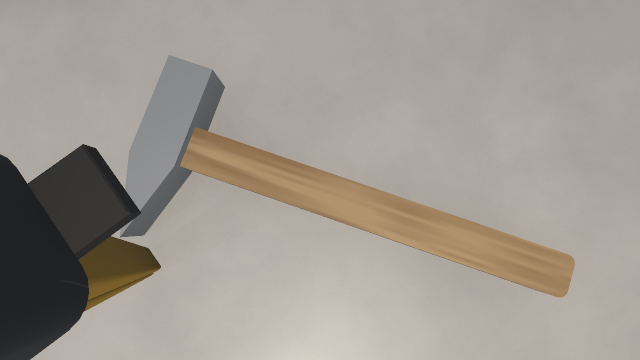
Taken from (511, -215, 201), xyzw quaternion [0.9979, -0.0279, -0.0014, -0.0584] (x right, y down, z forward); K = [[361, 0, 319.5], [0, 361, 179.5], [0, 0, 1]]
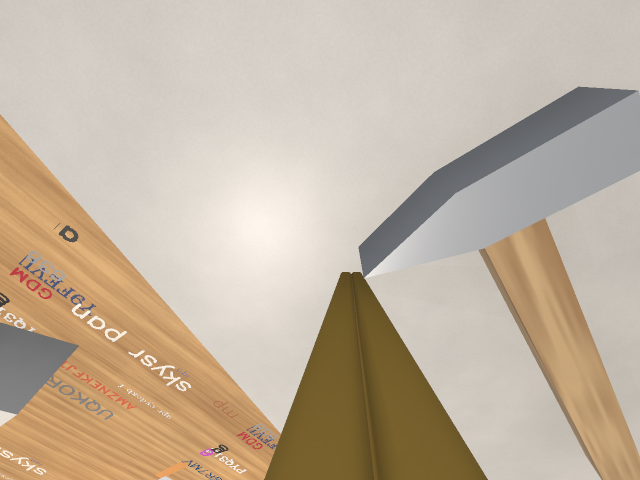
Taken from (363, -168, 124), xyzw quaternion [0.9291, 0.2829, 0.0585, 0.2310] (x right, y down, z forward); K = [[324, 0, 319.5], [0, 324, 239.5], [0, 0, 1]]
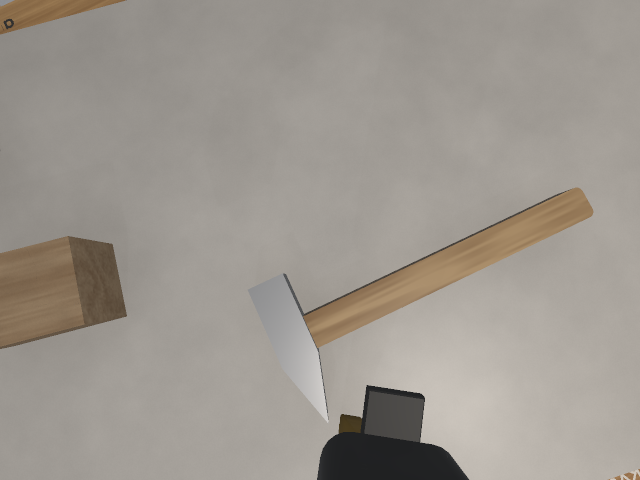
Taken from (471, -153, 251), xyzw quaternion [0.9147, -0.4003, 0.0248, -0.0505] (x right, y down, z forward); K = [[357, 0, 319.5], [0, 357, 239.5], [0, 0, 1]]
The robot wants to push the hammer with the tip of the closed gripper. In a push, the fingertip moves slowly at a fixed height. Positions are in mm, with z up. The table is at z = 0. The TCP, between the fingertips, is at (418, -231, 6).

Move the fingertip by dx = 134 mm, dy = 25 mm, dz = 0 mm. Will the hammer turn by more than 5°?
Yes
